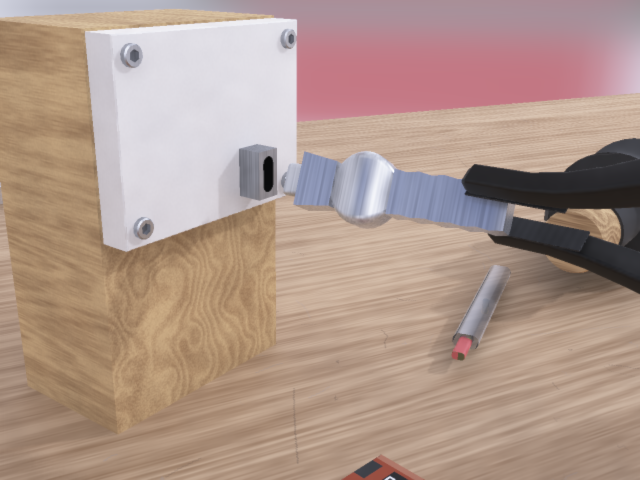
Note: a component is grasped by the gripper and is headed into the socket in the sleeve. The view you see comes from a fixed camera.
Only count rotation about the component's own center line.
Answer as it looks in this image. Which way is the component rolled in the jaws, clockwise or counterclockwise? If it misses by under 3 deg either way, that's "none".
counterclockwise
